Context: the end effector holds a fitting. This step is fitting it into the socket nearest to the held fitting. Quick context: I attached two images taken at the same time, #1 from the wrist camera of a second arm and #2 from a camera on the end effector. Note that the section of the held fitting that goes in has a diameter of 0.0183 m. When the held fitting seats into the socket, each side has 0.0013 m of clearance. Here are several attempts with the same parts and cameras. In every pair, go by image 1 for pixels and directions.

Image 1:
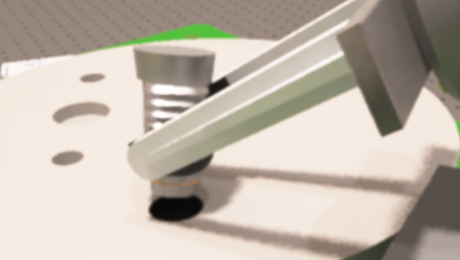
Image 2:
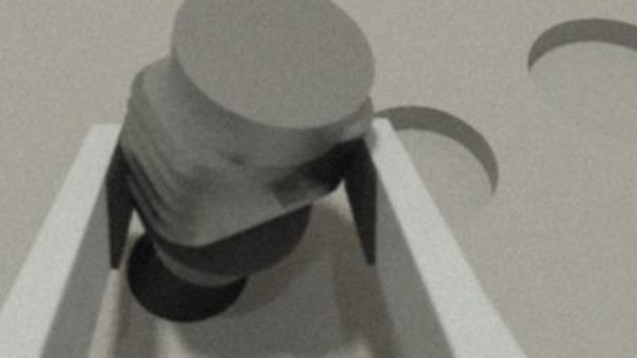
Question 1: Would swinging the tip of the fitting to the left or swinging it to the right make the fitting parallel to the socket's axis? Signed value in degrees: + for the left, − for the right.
-8
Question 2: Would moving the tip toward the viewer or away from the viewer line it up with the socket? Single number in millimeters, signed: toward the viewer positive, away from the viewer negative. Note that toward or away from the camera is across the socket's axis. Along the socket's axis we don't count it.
3.6
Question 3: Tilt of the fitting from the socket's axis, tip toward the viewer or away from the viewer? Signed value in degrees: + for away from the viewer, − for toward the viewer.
-11
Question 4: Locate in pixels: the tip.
(174, 190)

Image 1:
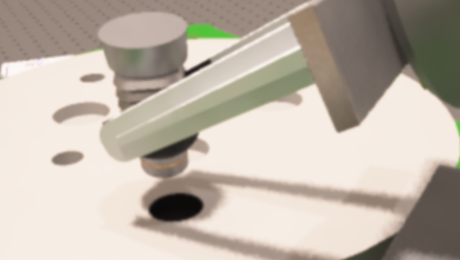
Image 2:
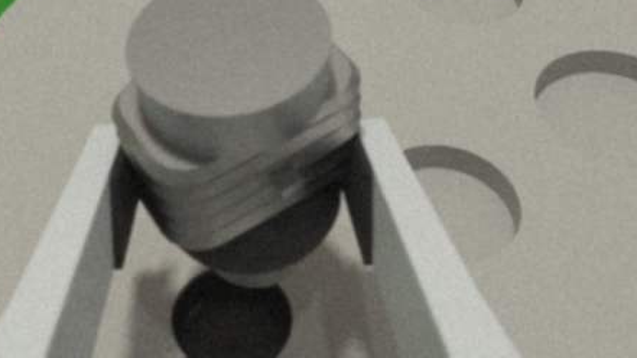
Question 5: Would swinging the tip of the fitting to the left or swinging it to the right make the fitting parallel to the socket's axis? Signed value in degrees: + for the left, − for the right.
1
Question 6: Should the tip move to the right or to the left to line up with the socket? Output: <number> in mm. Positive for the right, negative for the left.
1.7
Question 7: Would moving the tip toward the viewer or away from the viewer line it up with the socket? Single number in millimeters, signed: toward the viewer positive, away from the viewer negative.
7.1
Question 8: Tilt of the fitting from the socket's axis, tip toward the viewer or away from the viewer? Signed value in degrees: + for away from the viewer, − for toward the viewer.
5
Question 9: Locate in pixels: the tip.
(165, 165)

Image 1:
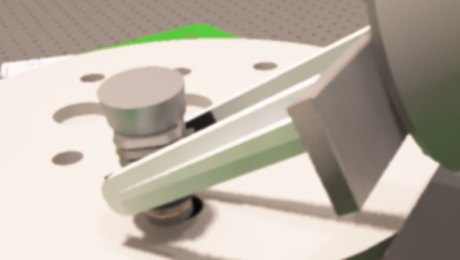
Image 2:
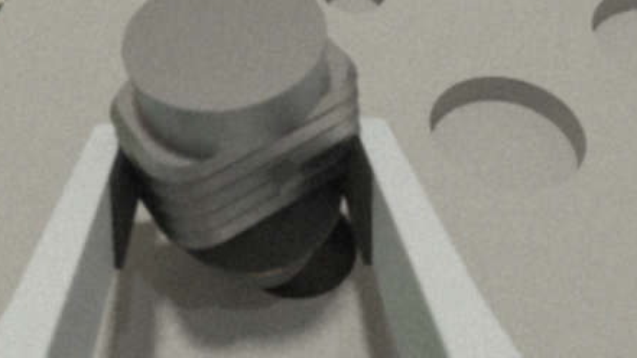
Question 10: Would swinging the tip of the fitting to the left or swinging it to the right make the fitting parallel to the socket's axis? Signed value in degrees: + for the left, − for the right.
3
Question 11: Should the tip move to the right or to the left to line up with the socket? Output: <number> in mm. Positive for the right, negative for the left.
2.9
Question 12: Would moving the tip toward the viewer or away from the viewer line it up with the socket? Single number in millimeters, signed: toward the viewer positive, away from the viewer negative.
-5.2
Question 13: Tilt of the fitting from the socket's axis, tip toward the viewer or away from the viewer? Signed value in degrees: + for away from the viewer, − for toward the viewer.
5
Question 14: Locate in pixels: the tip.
(169, 212)

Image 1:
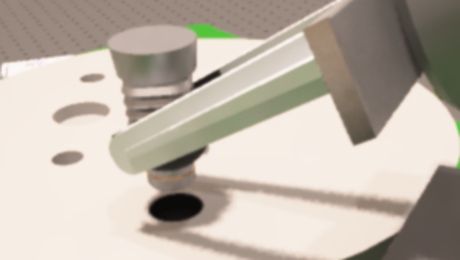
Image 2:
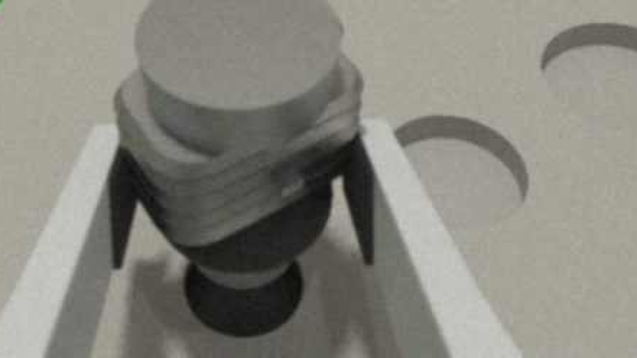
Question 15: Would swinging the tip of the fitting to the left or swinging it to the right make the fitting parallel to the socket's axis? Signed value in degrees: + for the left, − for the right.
0
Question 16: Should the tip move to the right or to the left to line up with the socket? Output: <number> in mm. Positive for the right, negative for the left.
0.0
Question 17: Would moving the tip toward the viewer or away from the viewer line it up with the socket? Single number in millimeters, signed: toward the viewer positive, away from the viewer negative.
0.0
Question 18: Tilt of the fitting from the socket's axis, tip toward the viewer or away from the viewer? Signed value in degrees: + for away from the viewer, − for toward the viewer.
0
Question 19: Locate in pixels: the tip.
(172, 179)

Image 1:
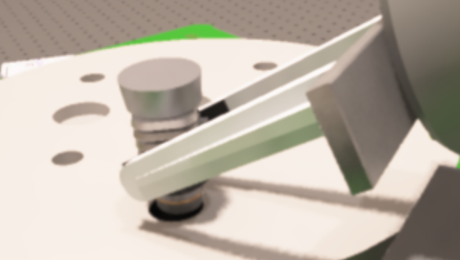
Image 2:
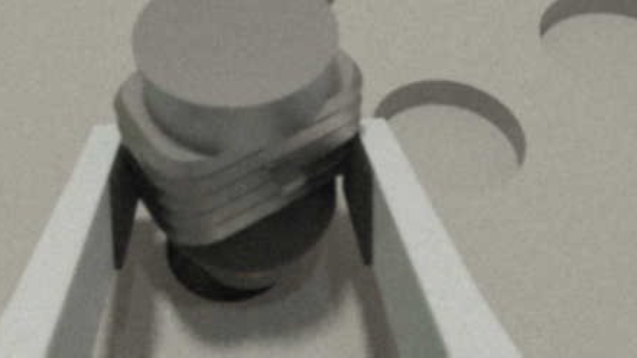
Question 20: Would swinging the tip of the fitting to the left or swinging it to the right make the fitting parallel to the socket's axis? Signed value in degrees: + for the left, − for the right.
2
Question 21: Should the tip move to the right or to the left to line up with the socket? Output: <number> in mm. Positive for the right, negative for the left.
-2.1
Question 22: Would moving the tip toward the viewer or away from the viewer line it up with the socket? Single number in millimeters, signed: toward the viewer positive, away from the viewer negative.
3.0
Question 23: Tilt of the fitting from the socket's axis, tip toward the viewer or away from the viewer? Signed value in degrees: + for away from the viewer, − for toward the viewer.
2
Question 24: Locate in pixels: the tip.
(180, 201)
